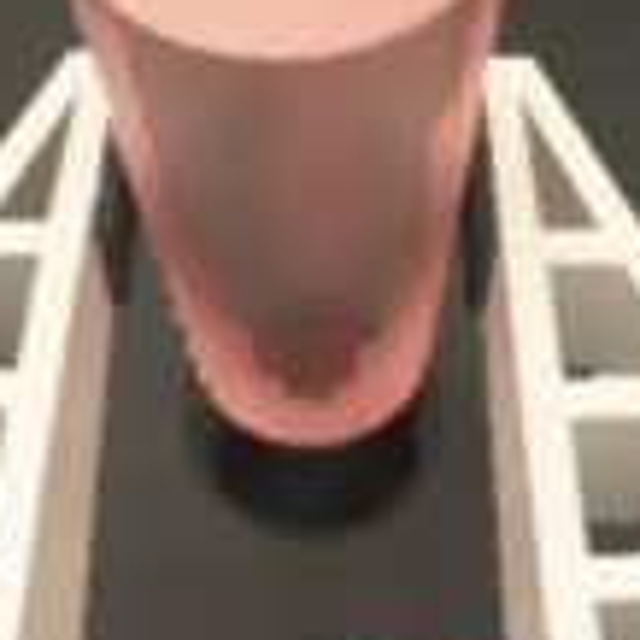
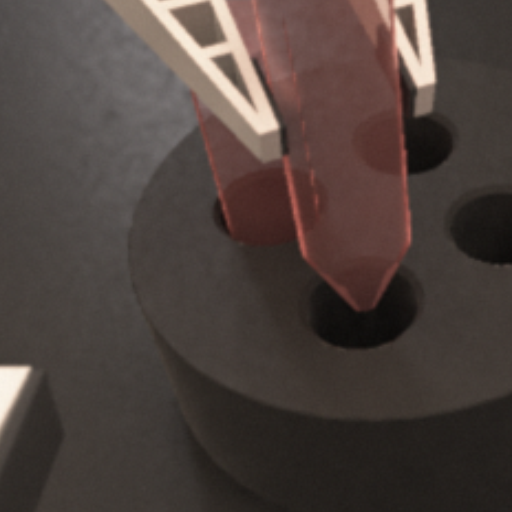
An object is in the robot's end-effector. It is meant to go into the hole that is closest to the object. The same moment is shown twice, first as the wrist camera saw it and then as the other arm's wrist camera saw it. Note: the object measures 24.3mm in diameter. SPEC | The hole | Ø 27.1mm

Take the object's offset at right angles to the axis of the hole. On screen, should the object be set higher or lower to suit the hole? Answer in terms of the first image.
lower

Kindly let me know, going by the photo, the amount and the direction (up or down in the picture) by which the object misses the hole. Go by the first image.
Up, 3.0 mm

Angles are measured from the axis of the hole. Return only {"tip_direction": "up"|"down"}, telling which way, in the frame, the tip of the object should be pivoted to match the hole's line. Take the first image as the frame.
{"tip_direction": "up"}
